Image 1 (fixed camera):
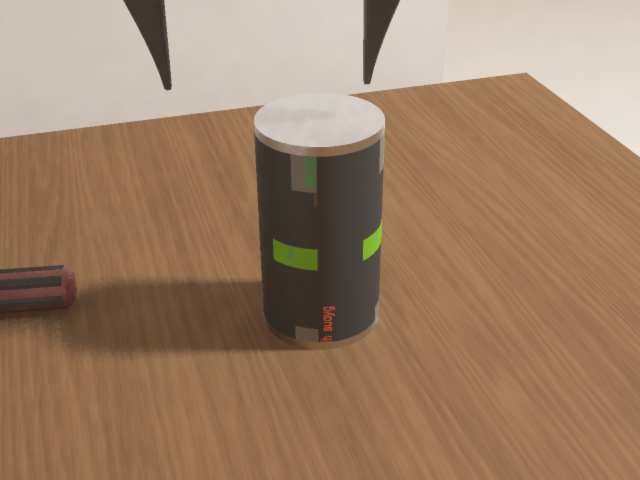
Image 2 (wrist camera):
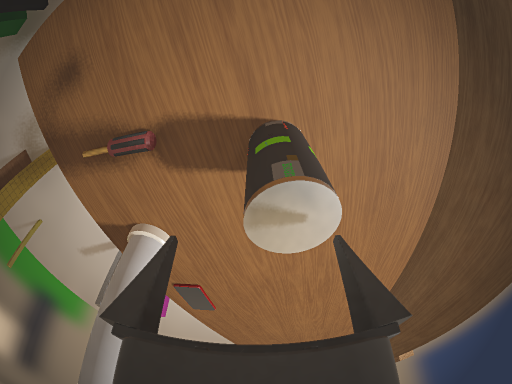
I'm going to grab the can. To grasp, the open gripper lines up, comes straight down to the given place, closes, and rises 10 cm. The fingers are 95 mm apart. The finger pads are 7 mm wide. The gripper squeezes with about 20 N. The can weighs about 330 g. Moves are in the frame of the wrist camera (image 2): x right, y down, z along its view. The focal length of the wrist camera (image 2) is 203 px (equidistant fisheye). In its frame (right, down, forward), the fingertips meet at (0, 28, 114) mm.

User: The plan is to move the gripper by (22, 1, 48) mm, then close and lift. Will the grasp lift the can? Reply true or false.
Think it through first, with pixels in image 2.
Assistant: Open fingertips: (224, 227) and (337, 225)
Their height above the table: 101 mm
Way in: clear.
The fingers overlap it by 21 mm from their tips.
They meet a corner or a slope.
That's too steep for friction to hold.
Answer: false

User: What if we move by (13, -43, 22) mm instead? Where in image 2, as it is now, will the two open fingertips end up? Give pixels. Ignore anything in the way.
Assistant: (204, 170) and (339, 170)

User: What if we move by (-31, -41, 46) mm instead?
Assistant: (163, 176) and (275, 175)

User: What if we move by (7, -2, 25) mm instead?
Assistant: (198, 228) and (330, 227)

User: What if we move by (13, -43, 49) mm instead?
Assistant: (214, 174) and (327, 174)

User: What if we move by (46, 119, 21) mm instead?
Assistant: (253, 360) and (355, 348)

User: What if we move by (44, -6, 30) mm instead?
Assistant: (250, 223) and (369, 219)

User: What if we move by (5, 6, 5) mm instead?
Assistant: (187, 246) and (337, 245)

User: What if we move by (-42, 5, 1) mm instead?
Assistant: (123, 240) and (264, 247)
